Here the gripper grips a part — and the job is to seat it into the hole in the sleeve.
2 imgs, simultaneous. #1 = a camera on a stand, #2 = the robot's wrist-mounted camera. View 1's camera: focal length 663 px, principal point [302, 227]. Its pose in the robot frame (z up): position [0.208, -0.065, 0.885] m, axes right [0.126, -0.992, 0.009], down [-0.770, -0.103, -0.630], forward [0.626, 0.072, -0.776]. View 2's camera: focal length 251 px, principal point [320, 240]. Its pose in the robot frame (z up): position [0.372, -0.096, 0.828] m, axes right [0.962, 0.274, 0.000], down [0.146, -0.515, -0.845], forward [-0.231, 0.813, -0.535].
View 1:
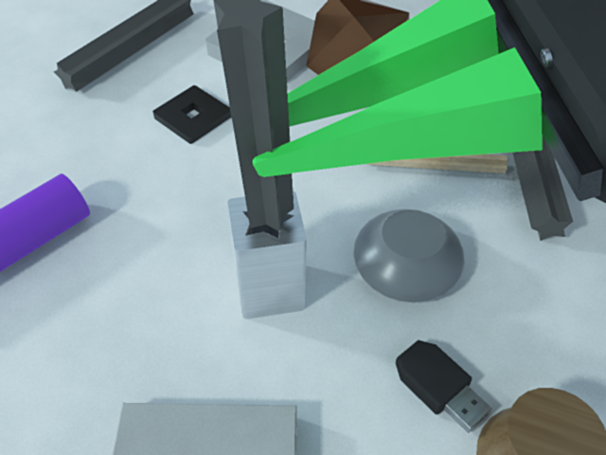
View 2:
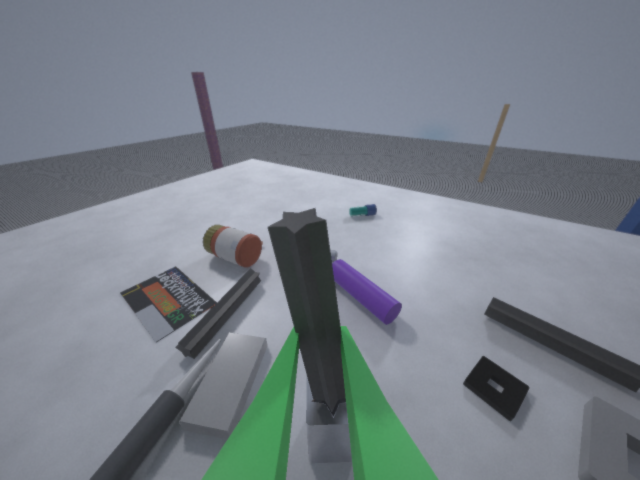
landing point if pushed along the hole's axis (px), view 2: [331, 396]
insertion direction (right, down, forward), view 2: [0.00, 0.84, 0.53]
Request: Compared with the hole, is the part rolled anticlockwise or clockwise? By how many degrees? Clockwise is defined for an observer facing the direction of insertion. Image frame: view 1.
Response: clockwise, 2°
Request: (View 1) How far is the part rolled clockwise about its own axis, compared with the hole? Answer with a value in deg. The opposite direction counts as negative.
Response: 2
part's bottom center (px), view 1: [268, 212]
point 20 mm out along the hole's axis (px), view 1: [264, 182]
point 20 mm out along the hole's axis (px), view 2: [333, 370]
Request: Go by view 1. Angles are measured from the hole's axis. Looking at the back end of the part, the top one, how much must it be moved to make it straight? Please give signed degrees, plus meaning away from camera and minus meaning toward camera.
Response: +8°
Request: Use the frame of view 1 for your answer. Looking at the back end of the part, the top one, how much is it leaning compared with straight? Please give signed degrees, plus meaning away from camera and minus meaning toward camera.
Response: -8°
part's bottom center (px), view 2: [331, 391]
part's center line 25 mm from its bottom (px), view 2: [324, 358]
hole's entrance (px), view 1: [266, 219]
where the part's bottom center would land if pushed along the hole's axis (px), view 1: [269, 220]
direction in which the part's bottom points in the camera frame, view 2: [0.13, 0.86, 0.49]
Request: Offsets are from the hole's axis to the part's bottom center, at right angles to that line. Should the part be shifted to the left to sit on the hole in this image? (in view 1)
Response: Yes
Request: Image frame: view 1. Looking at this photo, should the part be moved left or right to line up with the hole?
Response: It should be moved left.
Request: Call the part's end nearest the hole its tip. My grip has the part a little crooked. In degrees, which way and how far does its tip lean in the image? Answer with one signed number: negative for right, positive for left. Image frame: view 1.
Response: -2°
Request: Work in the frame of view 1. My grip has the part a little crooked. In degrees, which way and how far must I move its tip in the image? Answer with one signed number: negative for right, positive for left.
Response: 2°
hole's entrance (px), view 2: [331, 393]
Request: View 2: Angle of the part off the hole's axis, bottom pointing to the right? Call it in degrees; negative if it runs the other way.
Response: 8
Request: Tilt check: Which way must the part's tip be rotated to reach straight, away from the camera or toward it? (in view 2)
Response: The tip must be rotated 2° away from the camera.
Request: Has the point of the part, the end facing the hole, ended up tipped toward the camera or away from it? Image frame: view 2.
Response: Toward the camera
